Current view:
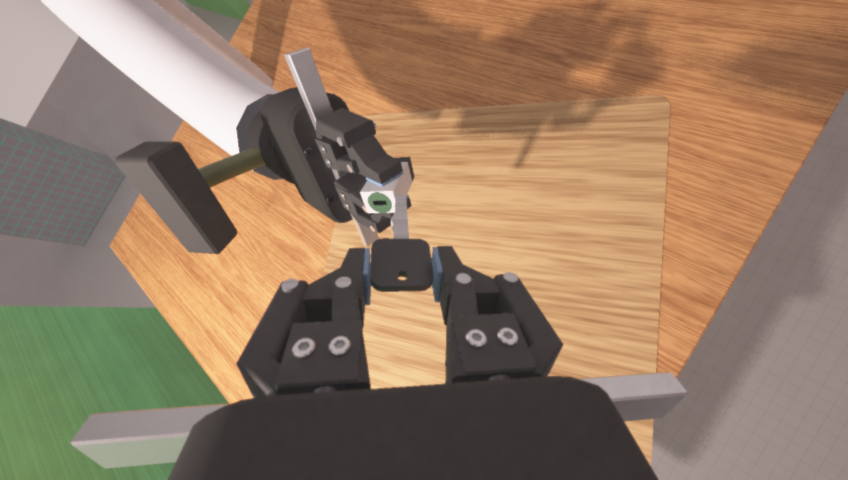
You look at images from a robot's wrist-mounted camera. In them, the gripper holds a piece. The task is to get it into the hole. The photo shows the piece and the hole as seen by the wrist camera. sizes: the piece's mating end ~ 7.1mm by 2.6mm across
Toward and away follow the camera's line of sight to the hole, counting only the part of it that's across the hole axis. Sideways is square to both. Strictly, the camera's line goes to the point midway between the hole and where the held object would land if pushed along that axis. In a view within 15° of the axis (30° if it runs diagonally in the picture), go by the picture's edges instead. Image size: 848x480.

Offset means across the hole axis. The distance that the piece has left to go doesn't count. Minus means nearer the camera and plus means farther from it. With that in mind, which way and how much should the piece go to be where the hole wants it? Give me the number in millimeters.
+16 mm
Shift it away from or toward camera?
Away
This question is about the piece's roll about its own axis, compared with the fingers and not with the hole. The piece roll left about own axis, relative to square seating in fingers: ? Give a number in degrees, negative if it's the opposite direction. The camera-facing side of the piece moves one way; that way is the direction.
-2
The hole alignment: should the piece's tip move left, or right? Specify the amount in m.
Left, 0.006 m
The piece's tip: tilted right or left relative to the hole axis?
Left
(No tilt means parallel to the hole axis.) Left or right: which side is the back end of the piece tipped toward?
Right
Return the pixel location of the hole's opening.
(379, 202)
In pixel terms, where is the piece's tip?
(397, 196)
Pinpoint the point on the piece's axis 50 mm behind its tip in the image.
(402, 287)
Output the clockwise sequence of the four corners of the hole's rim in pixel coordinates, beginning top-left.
(372, 200), (385, 200), (387, 205), (373, 205)
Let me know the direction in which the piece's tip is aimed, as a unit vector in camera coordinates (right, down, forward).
[-0.09, -0.74, 0.67]
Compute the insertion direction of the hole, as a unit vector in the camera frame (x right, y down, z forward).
[0.21, -0.67, 0.71]
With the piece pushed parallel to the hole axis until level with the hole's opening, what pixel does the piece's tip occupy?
(402, 186)
